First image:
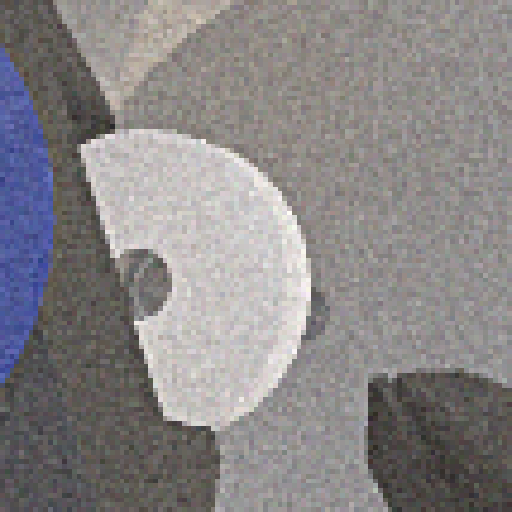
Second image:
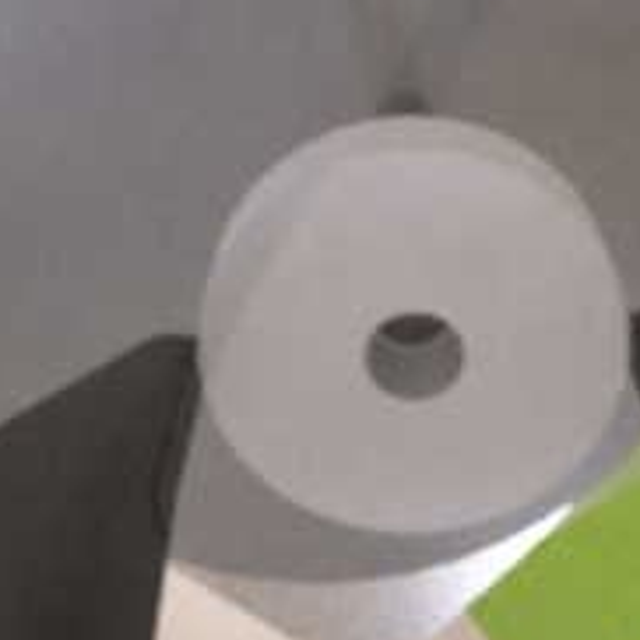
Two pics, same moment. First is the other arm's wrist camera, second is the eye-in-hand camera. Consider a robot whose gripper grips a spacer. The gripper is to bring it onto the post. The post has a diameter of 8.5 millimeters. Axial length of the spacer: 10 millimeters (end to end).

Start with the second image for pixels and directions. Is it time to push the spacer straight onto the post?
Yes. It's lined up and straight, so slide it straight on.
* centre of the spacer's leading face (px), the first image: (164, 288)
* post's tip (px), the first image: (166, 288)
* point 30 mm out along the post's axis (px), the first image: (83, 273)
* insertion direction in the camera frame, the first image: [0.41, 0.07, 0.91]
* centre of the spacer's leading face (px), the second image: (412, 308)
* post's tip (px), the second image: (411, 309)
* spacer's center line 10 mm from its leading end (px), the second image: (414, 356)
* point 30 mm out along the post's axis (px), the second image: (421, 477)
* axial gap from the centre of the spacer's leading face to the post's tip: 0.2 mm
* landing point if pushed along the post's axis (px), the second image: (412, 308)
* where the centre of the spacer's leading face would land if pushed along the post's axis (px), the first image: (165, 289)
